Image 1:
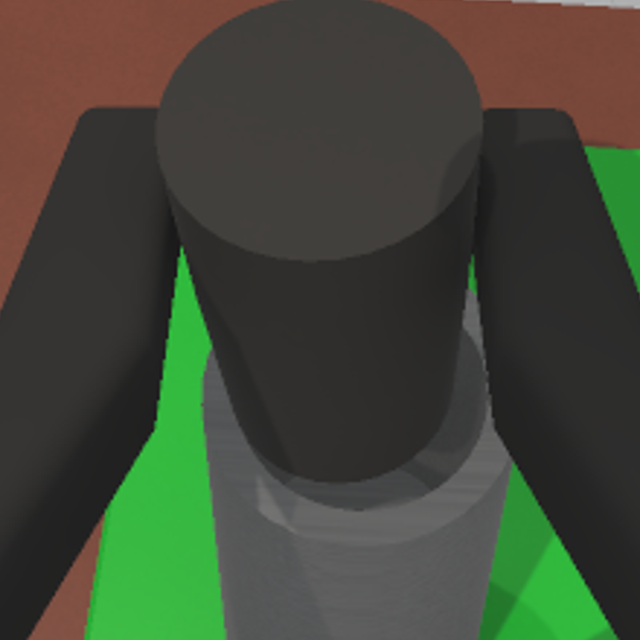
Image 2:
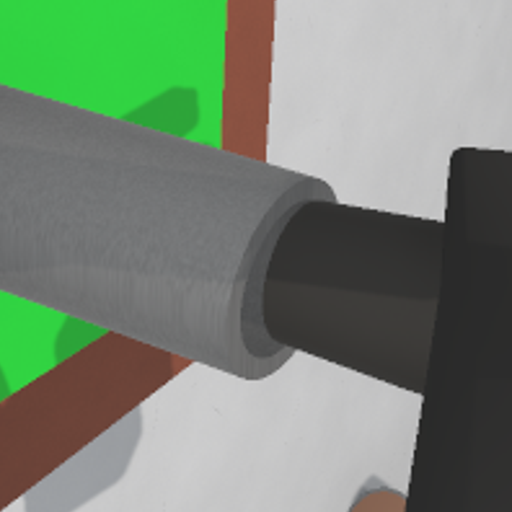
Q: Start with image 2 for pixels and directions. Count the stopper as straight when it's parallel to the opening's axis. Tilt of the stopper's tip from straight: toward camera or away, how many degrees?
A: Away, 2°
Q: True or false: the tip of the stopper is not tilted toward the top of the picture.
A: True
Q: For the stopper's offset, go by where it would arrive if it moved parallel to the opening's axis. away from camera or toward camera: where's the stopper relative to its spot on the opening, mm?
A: toward camera, 1.0 mm
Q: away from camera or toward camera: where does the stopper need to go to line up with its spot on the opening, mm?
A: away from camera, 1.0 mm
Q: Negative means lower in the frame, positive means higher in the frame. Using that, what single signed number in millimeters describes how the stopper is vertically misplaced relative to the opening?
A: +1.5 mm
